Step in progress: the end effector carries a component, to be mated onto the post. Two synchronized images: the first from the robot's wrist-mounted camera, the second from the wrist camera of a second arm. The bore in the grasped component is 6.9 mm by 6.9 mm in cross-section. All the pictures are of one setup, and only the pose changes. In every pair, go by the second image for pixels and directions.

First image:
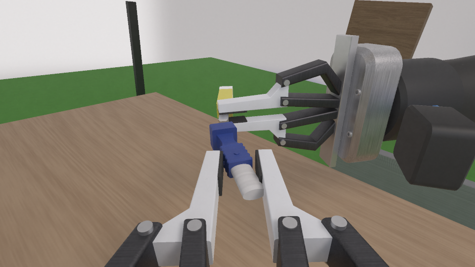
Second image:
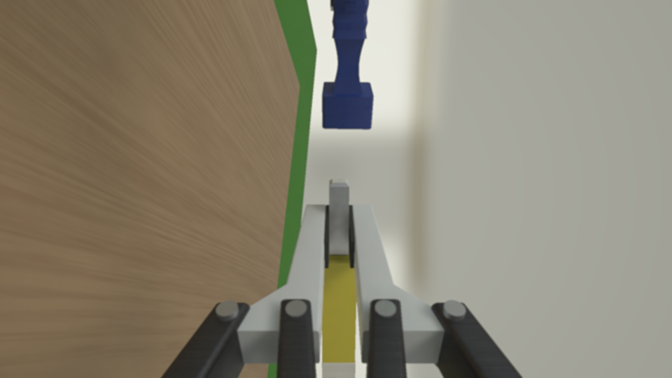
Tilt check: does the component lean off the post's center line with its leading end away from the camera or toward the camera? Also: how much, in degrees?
Away, 15 degrees
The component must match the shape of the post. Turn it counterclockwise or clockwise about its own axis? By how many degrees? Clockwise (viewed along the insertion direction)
0 degrees
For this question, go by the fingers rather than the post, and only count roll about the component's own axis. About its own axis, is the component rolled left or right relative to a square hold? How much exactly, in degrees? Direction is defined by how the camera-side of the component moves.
0 degrees
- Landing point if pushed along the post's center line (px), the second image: (345, 180)

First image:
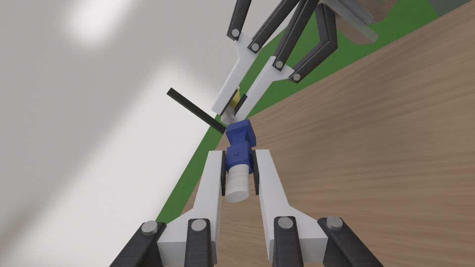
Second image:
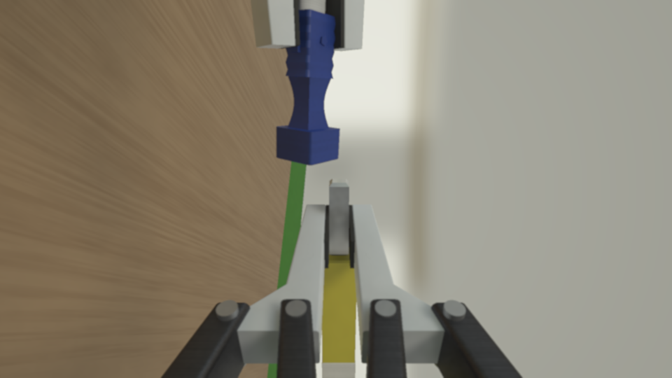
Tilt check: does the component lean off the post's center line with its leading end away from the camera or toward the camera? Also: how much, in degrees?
Toward, 1 degree
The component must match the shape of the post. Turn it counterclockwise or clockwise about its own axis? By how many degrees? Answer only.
Counterclockwise, 36 degrees
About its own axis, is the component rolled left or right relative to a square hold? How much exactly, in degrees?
Right, 19 degrees
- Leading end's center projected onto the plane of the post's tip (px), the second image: (308, 181)

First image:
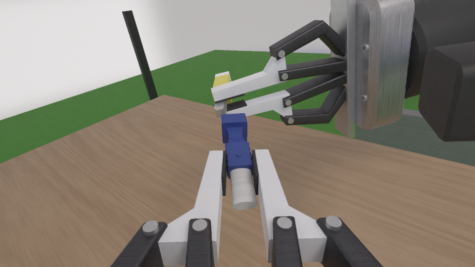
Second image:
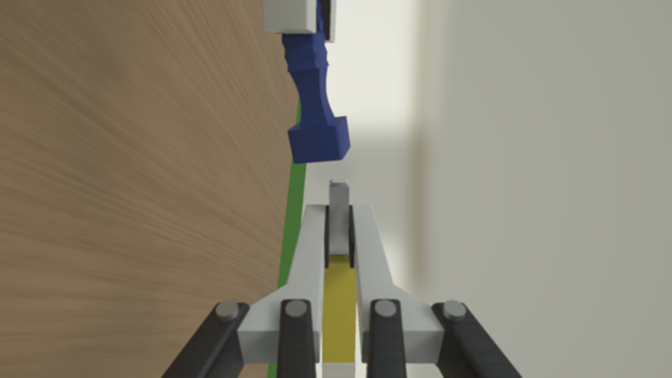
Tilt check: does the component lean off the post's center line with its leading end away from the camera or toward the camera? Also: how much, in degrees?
Away, 2 degrees
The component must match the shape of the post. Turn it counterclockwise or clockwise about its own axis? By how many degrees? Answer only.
Counterclockwise, 12 degrees
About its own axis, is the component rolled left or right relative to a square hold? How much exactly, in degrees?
0 degrees
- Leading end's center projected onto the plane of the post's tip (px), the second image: (323, 187)
